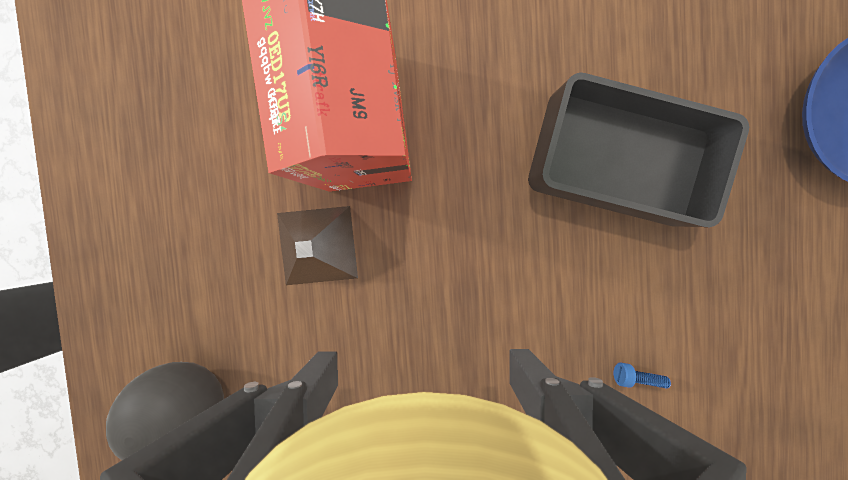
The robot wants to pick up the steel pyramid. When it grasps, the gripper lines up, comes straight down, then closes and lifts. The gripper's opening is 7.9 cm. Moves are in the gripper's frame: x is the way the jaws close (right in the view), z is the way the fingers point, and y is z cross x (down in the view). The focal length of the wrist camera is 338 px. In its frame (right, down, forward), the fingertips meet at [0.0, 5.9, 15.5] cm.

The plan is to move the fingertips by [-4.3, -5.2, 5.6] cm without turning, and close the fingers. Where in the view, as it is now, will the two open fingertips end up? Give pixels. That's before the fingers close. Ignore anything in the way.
[287, 246] and [415, 245]

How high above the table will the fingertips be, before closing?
2.2 cm

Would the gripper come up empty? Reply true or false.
true

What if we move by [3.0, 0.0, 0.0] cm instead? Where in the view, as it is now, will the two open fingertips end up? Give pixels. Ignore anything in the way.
[403, 368] and [574, 365]

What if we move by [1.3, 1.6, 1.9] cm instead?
[372, 382] and [524, 381]

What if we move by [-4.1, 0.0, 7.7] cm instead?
[305, 320] and [420, 319]

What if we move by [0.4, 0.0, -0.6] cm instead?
[343, 374] and [521, 372]

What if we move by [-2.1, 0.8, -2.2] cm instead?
[270, 413] and [470, 410]

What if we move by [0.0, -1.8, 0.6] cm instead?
[339, 327] and [506, 325]

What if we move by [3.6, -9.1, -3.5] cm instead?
[411, 153] and [642, 151]

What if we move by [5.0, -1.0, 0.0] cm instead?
[447, 347] and [618, 344]
